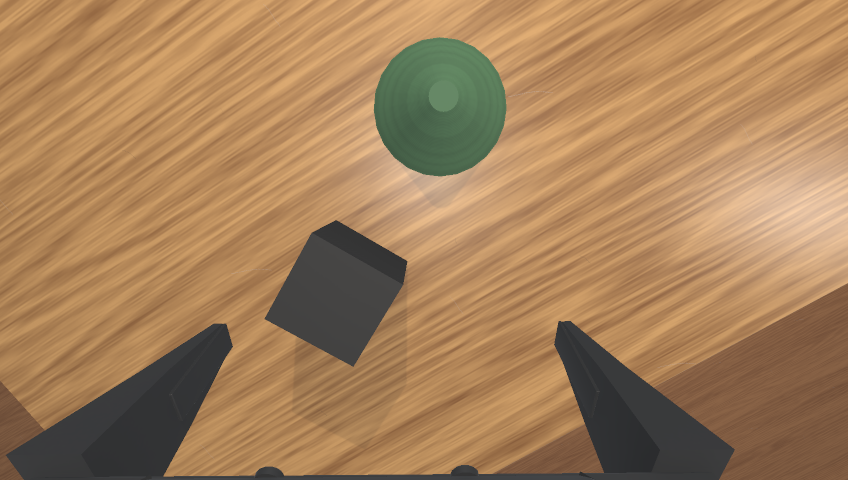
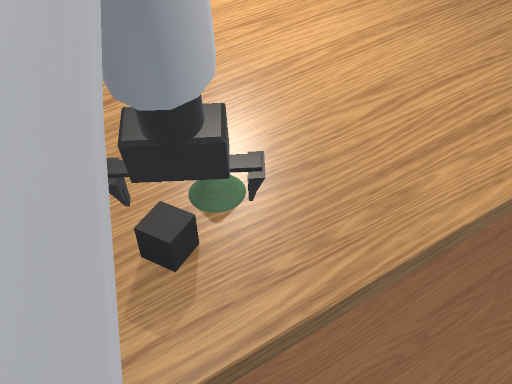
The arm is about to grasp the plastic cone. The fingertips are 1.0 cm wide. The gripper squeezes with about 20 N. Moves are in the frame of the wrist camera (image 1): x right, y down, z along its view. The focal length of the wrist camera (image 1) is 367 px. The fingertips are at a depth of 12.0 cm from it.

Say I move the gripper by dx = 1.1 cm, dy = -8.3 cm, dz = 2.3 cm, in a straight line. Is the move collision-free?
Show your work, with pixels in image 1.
Path of the gripper's tip: [393, 333] to [425, 108]
Height above the table: 6.9 cm to 3.2 cm
Nothing is in the way.
Answer: Yes

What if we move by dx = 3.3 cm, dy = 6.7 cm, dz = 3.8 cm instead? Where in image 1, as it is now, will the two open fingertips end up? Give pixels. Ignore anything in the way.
[352, 466] and [600, 465]

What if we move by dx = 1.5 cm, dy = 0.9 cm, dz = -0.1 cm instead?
[276, 361] and [604, 359]

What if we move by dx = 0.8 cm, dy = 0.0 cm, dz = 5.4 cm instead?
[306, 305] and [530, 304]

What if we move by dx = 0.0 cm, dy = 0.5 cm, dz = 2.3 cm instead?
[261, 333] and [534, 331]

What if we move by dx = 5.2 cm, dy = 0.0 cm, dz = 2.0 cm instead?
[392, 321] and [672, 319]

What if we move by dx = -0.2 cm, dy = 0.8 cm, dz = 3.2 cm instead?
[266, 334] and [524, 332]
